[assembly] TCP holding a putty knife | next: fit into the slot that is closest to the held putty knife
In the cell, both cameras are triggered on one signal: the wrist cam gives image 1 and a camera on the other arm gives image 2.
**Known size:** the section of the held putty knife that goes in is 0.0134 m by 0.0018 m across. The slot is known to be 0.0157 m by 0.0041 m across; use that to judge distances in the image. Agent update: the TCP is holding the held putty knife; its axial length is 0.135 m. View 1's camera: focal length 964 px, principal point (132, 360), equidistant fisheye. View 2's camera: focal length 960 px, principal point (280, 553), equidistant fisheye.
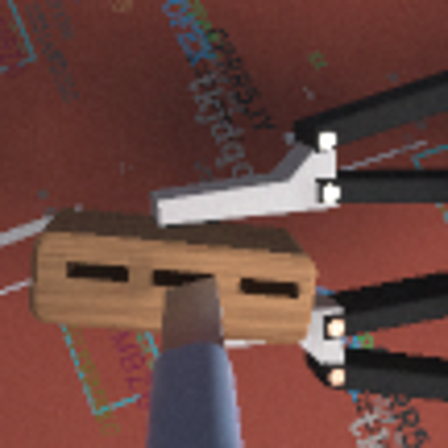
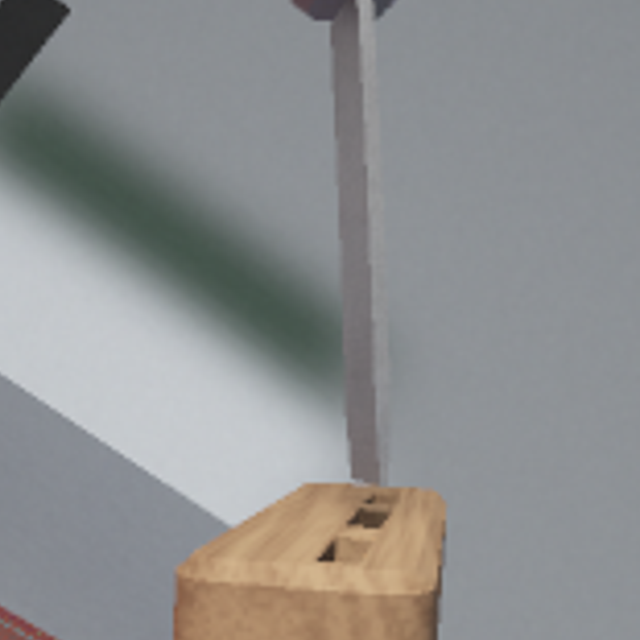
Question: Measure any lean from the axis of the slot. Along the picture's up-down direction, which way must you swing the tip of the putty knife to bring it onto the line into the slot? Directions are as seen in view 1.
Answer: Downward
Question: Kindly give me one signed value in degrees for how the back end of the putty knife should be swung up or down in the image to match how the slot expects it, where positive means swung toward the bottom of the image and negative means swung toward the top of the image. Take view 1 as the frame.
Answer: -4.2°
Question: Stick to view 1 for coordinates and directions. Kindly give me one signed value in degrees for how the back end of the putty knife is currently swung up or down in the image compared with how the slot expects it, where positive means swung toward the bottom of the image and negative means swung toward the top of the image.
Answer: +4.2°
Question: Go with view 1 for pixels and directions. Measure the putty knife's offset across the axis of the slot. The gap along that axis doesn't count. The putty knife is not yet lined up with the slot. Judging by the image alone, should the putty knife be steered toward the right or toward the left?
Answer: Toward the left
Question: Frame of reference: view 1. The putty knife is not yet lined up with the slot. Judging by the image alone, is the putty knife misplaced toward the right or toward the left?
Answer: Toward the right
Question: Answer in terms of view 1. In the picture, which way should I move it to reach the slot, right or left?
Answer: left
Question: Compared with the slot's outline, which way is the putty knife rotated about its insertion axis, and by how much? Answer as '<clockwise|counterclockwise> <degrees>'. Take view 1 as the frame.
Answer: counterclockwise 21.3
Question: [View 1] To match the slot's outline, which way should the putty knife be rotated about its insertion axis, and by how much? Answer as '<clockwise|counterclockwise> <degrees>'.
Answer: clockwise 21.3
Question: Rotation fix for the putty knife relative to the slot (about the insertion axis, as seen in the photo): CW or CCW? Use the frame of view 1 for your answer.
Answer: CW
